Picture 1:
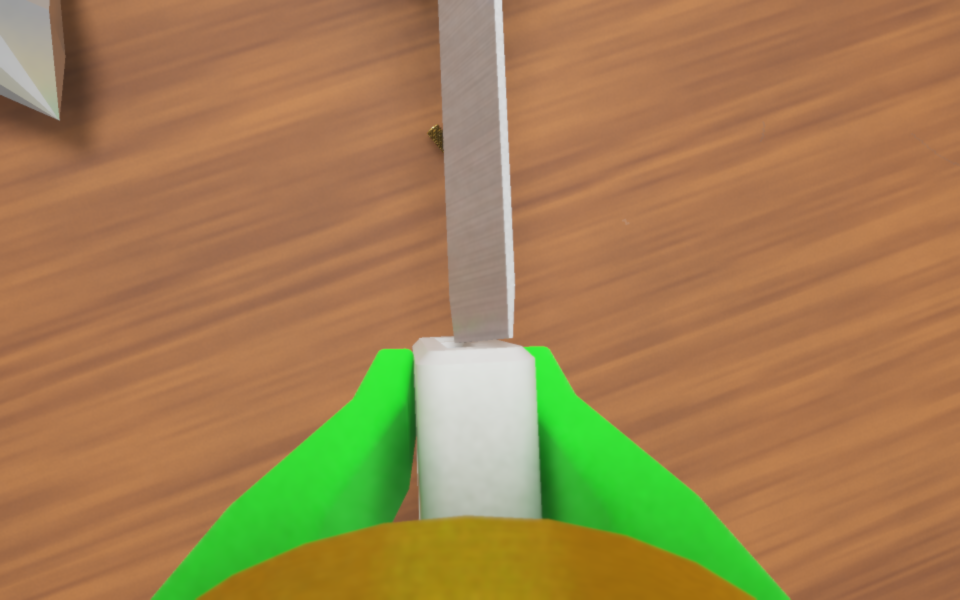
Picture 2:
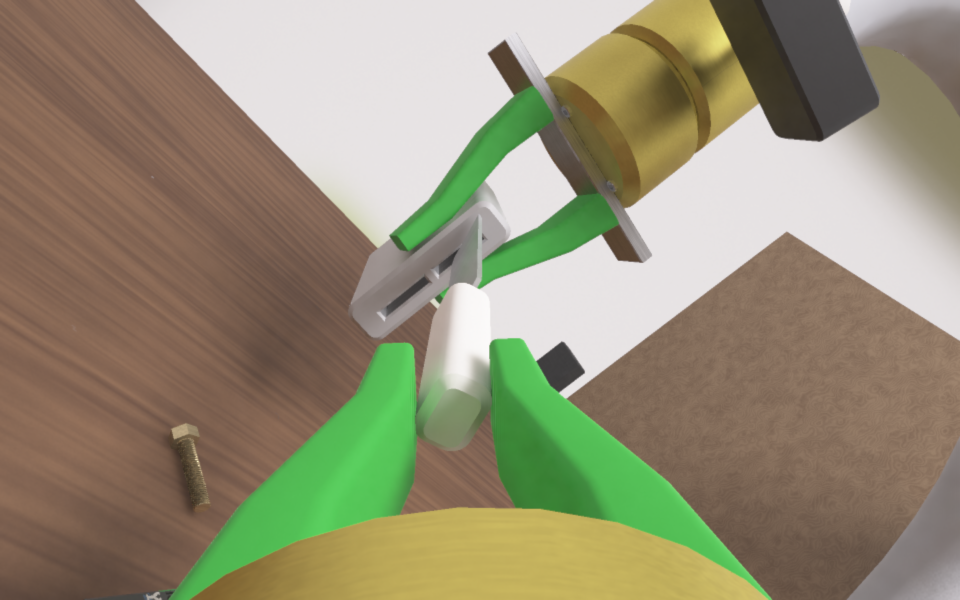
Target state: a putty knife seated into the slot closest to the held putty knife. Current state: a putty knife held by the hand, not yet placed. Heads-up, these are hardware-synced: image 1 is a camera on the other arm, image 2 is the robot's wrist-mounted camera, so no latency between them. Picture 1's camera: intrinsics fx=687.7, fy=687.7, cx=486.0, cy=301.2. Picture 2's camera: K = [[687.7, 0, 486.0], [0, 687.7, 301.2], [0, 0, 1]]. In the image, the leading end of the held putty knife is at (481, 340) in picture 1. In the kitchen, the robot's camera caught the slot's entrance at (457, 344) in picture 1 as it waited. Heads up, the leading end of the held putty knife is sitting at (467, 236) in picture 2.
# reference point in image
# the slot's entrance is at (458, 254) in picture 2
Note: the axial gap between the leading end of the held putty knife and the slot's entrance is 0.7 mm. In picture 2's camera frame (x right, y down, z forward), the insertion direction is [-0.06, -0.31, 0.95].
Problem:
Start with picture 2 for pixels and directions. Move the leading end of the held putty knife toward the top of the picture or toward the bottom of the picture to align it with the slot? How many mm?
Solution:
Down, 7 mm
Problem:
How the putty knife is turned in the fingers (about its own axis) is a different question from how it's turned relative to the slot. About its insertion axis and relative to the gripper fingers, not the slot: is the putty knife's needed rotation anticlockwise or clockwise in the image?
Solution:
anticlockwise
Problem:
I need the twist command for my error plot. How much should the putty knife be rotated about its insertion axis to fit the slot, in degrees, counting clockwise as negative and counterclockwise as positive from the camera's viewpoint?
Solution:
-23°
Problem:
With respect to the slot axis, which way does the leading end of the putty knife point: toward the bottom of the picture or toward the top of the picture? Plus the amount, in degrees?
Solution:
Up, 2°
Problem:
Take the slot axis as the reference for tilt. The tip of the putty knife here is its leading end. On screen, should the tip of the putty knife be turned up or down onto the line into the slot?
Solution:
down
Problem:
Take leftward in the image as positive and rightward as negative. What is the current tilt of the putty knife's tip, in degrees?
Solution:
-3°
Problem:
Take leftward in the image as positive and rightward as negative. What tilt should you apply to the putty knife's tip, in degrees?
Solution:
3°
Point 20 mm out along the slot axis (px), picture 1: (452, 228)
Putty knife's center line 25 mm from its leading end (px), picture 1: (475, 190)
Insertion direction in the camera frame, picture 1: [0.04, 1.00, -0.02]
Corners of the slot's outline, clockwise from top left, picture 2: (433, 269), (479, 232), (484, 239), (438, 275)
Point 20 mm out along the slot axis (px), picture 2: (460, 269)
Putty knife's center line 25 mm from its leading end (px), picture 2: (465, 255)
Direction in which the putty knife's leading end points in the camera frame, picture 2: [-0.01, -0.34, 0.94]
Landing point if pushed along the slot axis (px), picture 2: (467, 235)
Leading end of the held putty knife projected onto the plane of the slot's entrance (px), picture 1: (481, 345)
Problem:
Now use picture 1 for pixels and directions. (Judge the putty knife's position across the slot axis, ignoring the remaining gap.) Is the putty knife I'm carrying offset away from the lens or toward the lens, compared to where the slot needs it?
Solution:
It's offset toward the lens.
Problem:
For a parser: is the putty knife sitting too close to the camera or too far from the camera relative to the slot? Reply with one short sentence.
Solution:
It is too close to the camera.
